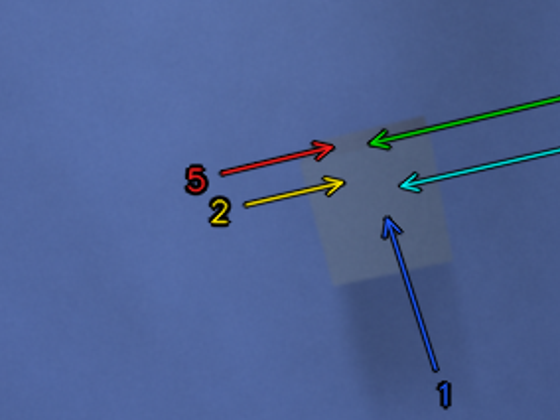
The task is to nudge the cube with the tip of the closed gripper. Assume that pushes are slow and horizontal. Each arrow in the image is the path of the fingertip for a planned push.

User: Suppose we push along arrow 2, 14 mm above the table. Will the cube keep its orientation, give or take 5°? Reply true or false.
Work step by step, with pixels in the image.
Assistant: The push goes from (246, 204) to (341, 182).
In the image, it goes mostly right.
The center of mass is at (379, 198).
The push's line passes above the center of mass.
Pushing right, above the center of mass, turns it clockwise.
Answer: false
